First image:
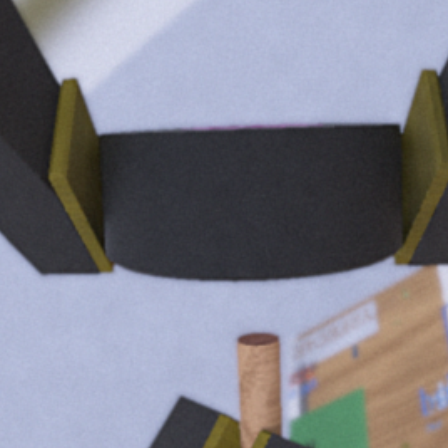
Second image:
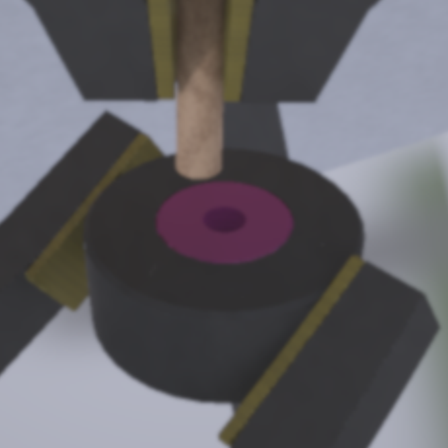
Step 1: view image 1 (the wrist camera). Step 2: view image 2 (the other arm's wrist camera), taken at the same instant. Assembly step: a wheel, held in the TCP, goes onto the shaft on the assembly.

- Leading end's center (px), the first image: x=254, y=249
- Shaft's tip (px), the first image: x=258, y=338
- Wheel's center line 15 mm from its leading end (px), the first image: x=250, y=139
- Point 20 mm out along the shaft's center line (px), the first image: x=252, y=188
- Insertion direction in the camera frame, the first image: [0.04, 0.98, 0.18]
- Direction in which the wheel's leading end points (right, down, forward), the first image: [0.03, 0.99, 0.16]
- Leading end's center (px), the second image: x=224, y=219
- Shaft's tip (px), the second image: x=198, y=166
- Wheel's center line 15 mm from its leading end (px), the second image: x=222, y=297
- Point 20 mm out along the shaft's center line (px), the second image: x=197, y=282
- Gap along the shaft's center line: 11.0 mm
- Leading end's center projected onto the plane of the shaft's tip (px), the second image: x=226, y=152
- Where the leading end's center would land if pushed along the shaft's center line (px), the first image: x=257, y=327
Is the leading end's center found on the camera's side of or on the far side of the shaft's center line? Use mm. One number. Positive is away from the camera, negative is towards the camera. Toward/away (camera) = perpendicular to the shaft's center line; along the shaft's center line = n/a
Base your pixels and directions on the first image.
5.1
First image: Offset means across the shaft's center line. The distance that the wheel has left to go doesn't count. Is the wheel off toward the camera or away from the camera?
away from the camera
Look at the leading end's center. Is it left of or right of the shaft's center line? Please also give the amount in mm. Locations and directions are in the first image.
Left, 0.1 mm
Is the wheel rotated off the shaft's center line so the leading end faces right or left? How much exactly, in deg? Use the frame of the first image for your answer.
Left, 0.2 degrees
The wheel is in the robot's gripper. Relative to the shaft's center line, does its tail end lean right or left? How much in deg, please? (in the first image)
Right, 0.2 degrees
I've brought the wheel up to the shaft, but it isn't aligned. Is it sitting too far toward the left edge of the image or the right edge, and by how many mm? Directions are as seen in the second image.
The right edge, 3.7 mm
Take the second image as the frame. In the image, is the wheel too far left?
No
